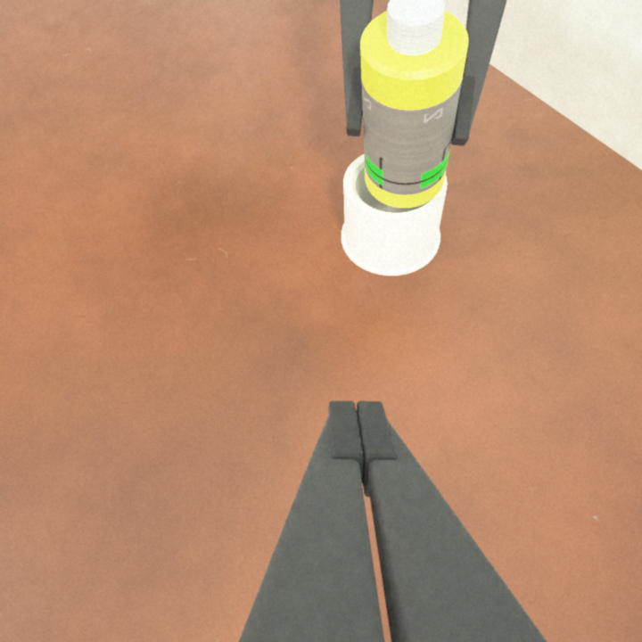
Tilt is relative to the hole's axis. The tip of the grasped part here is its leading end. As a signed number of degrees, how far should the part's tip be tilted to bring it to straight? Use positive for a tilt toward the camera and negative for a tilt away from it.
+9°
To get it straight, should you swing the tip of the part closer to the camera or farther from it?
closer
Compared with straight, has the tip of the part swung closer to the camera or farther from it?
farther
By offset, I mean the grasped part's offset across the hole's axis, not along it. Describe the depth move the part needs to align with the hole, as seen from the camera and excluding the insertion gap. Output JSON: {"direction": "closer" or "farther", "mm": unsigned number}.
{"direction": "farther", "mm": 1}
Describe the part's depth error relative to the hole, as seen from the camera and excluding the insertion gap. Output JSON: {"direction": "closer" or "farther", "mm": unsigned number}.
{"direction": "closer", "mm": 1}
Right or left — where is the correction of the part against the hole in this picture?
Left
